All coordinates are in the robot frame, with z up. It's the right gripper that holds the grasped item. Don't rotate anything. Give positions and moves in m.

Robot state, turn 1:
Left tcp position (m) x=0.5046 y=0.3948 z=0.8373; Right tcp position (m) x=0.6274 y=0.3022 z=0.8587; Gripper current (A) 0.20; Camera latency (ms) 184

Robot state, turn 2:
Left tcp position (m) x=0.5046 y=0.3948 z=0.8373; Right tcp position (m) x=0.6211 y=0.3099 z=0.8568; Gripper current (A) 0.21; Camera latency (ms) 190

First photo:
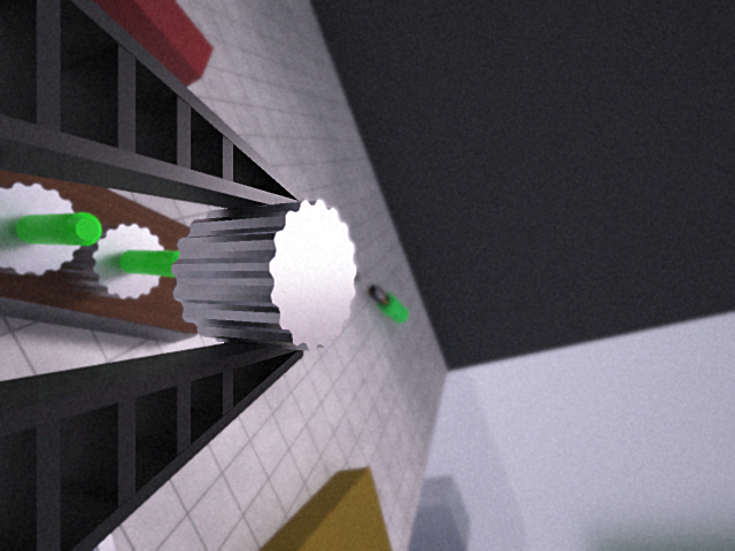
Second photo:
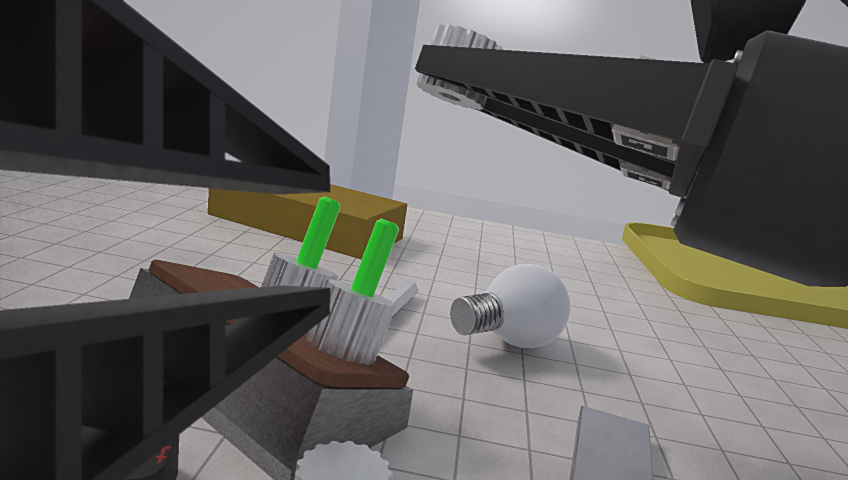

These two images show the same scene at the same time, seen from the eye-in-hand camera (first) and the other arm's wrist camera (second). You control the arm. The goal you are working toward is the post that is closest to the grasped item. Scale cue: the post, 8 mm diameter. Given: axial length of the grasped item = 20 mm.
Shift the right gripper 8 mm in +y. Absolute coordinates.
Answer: x=0.6211 y=0.3179 z=0.8568
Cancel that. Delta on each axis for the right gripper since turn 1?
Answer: x=-0.0063 y=0.0077 z=-0.0019
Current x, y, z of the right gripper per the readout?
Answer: x=0.6211 y=0.3099 z=0.8568
